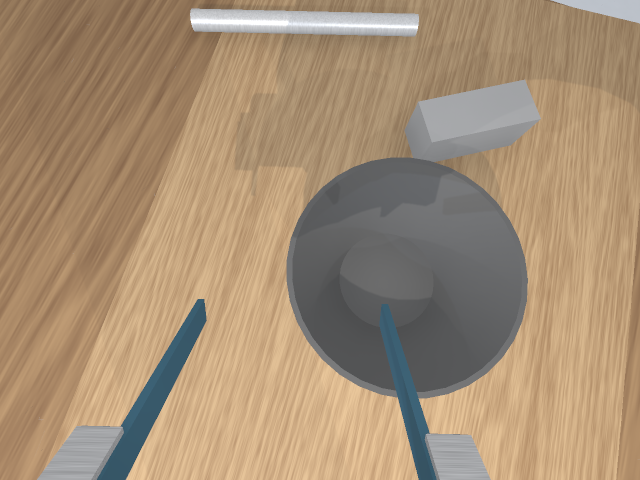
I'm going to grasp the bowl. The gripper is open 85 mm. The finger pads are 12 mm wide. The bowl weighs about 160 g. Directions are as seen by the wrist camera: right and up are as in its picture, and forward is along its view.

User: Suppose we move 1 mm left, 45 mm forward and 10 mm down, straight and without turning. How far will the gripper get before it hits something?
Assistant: All the way

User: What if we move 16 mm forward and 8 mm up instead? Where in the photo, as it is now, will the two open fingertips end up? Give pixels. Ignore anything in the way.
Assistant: (215, 287) and (375, 292)

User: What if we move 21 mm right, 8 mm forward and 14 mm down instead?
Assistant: (252, 334) and (419, 338)
